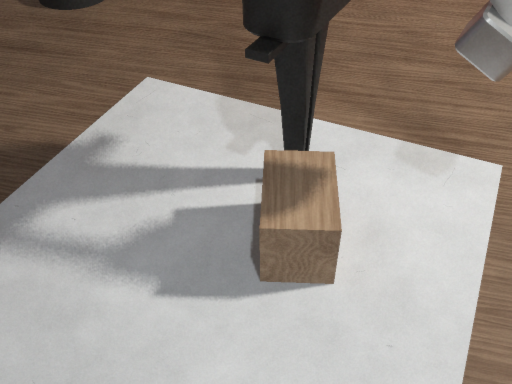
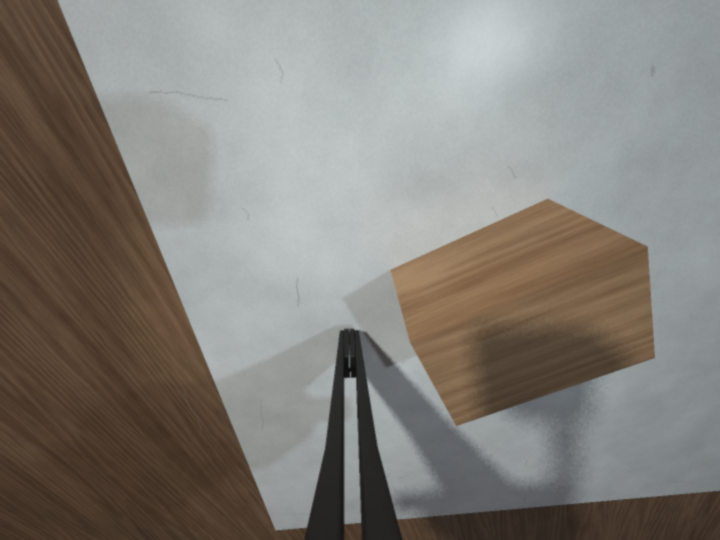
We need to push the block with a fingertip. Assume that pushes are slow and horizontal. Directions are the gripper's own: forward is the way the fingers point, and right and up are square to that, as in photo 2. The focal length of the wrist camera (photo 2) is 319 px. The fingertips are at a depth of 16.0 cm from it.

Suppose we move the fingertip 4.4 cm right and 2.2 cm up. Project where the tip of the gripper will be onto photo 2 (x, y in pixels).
(440, 300)

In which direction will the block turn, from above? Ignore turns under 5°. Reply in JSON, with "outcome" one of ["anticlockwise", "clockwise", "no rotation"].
{"outcome": "no rotation"}

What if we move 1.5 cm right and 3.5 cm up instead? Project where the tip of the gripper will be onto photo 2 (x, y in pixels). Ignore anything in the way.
(381, 278)
